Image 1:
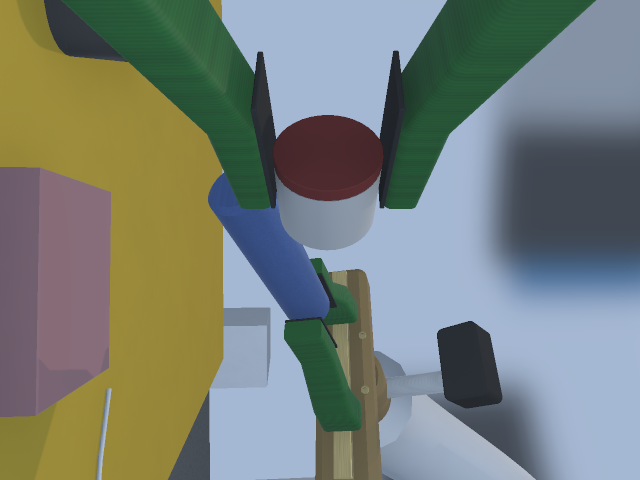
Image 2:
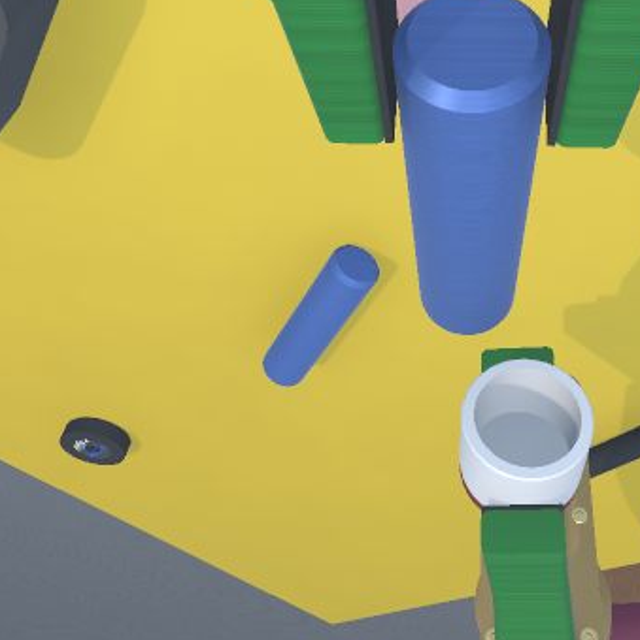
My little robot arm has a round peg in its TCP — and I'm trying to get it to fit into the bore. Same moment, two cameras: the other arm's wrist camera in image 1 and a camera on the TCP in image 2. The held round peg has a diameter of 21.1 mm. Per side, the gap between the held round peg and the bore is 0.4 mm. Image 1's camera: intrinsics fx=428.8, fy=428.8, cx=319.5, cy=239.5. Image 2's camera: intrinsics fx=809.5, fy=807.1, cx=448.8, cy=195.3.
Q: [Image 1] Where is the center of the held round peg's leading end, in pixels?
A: x=236, y=185

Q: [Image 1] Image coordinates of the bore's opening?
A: x=327, y=212

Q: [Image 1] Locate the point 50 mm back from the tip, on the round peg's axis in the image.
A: x=284, y=267

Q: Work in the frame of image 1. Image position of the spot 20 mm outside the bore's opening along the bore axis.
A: x=326, y=251

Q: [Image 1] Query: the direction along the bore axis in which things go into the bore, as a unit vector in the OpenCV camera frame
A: [0.00, -0.58, -0.81]

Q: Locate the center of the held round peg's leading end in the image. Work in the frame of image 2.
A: x=467, y=293

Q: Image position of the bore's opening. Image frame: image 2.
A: x=527, y=415

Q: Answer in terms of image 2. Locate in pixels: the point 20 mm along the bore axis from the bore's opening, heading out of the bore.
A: x=535, y=364

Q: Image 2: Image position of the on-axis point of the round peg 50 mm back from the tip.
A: x=469, y=182

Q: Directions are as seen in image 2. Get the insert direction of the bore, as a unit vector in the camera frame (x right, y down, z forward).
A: [0.00, 0.67, 0.74]

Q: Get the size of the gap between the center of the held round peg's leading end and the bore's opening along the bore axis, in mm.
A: 3 mm

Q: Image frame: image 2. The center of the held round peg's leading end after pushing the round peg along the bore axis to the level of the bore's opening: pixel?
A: x=466, y=299

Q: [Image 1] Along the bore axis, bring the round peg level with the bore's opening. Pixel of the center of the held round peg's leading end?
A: x=235, y=179

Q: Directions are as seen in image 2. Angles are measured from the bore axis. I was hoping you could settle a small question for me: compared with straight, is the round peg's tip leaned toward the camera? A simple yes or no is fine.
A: No

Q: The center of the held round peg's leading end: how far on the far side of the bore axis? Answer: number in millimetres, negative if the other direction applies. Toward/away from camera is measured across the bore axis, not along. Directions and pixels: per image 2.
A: +27

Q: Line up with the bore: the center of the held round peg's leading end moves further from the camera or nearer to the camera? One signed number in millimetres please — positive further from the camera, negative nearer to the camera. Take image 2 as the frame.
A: -27

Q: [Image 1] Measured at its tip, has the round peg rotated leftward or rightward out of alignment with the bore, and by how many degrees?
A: Leftward, 13°

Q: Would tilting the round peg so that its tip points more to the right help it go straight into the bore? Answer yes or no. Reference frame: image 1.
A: yes
